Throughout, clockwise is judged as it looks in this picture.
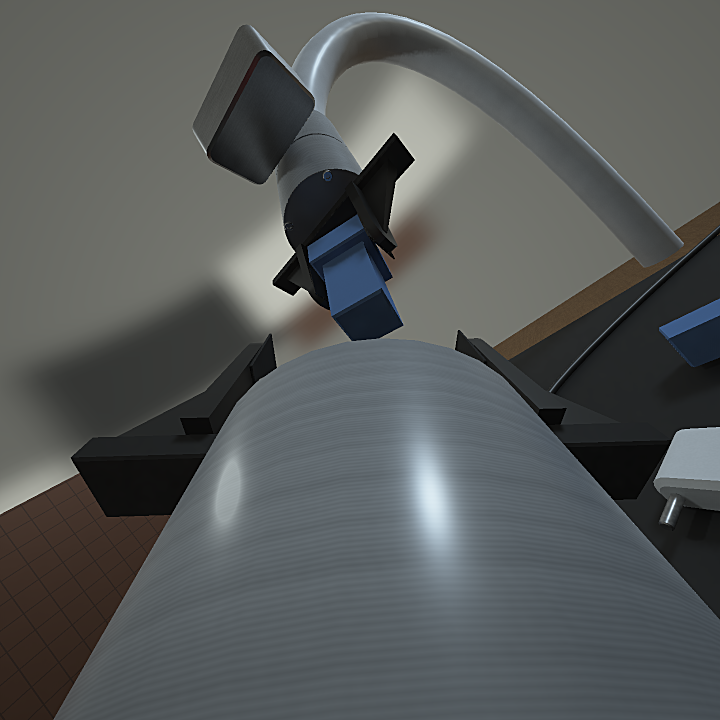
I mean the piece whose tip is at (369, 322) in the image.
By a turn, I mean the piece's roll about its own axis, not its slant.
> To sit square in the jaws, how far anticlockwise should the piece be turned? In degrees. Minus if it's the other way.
17
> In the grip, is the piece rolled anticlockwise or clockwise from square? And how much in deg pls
clockwise, 17°
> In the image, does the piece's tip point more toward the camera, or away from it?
toward
